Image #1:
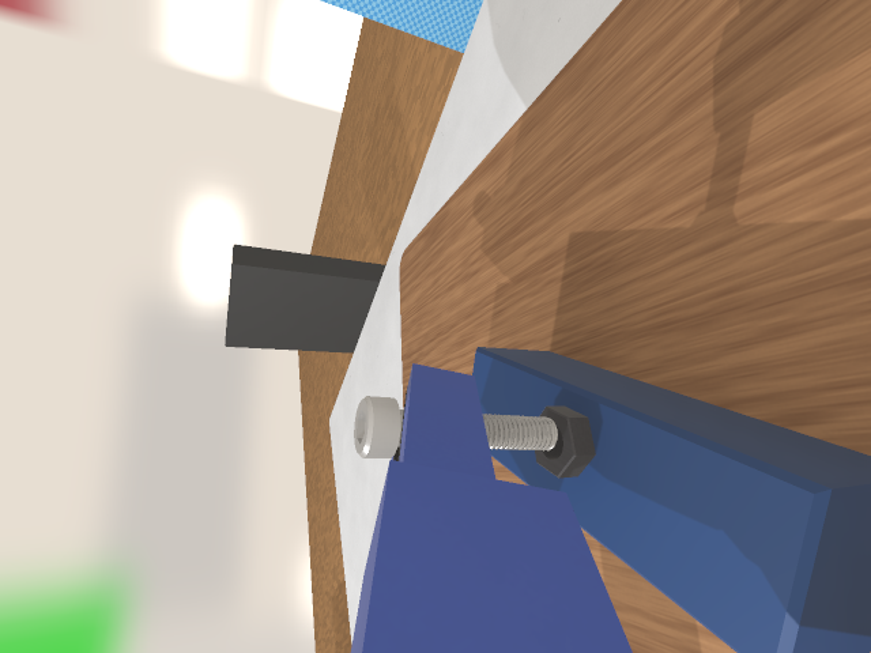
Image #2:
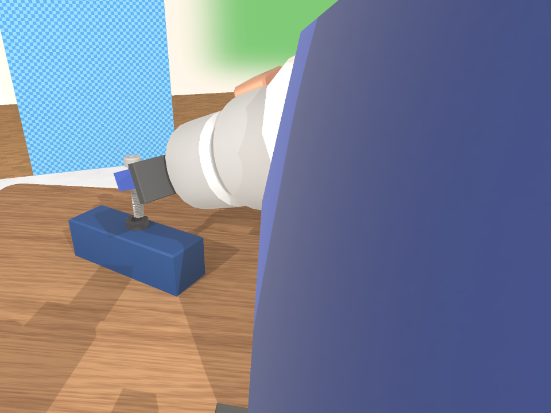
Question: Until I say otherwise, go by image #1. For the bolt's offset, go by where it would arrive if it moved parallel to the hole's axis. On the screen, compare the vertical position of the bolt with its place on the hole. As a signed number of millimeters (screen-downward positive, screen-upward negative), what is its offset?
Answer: -1.8 mm

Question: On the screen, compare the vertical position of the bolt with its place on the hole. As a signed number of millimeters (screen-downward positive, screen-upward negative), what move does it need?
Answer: +1.8 mm

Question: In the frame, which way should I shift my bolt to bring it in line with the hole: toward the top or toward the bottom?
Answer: bottom

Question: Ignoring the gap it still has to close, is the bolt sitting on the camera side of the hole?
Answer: Yes

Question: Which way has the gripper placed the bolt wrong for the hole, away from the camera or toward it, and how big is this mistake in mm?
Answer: Toward the camera, 1.4 mm.

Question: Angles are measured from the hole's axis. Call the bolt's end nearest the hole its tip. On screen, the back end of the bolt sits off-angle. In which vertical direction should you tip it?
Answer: Down

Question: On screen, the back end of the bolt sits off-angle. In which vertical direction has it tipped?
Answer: Up
